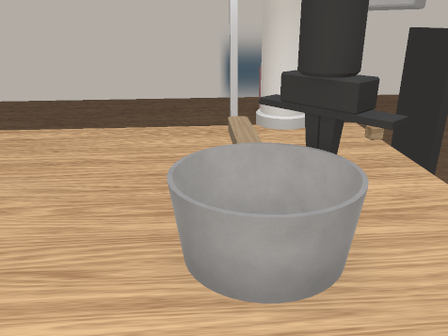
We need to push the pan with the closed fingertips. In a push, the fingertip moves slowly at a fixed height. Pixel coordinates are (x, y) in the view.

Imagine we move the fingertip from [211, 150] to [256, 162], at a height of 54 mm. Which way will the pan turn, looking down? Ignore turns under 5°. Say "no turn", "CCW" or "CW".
CW
